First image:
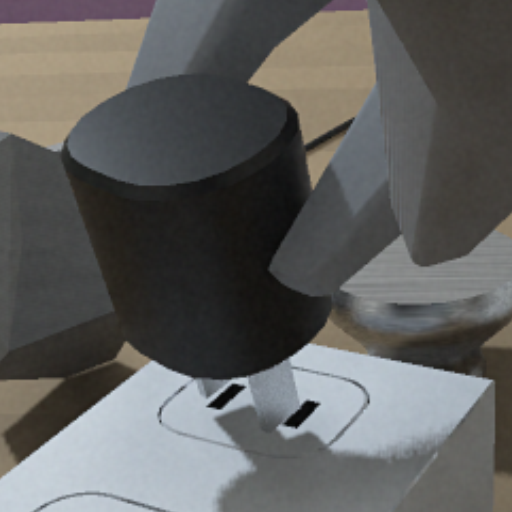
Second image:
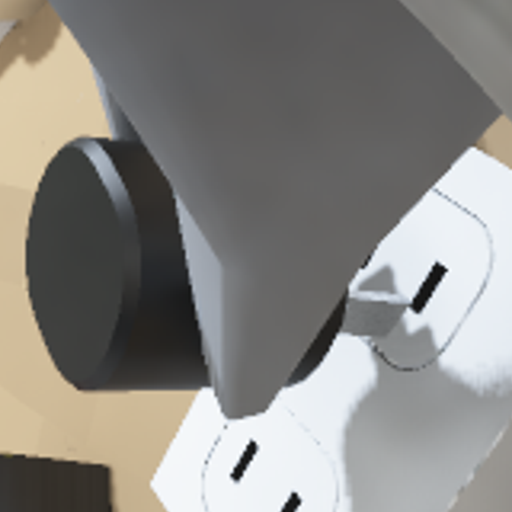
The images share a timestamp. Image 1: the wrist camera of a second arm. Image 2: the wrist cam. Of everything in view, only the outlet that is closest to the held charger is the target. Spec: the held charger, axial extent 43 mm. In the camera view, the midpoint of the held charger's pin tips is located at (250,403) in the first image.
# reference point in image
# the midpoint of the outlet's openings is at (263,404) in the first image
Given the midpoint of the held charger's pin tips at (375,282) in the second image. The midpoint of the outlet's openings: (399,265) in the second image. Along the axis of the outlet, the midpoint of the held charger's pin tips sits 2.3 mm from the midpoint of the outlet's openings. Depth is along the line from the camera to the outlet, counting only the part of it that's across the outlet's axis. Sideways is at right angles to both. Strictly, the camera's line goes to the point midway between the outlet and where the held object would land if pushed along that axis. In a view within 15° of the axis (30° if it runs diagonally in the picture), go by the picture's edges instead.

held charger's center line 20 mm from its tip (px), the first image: (219,288)
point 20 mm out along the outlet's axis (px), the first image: (249,277)
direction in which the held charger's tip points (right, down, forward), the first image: [0.17, 0.72, 0.67]
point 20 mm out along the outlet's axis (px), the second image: (289,219)
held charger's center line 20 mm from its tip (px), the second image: (250,270)
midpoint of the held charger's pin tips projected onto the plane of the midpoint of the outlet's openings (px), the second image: (386,287)
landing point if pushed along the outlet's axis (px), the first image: (251,416)

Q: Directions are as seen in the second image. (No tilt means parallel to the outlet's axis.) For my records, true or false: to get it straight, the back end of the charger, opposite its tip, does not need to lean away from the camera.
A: True

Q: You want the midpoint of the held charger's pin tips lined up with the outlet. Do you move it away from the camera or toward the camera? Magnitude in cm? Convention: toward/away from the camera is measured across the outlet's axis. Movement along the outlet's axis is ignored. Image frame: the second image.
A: 0.06 cm toward

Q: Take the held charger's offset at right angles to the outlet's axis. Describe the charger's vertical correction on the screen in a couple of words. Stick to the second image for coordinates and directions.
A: Move it up

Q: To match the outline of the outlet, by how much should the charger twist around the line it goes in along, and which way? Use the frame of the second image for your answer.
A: Anticlockwise, 15.9°.

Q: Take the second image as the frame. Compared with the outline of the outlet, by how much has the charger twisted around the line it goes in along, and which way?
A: Clockwise, 15.9°.

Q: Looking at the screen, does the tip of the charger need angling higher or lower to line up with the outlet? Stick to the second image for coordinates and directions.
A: Lower

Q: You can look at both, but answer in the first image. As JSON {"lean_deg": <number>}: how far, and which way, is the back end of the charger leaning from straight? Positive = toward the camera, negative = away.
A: {"lean_deg": 10.2}
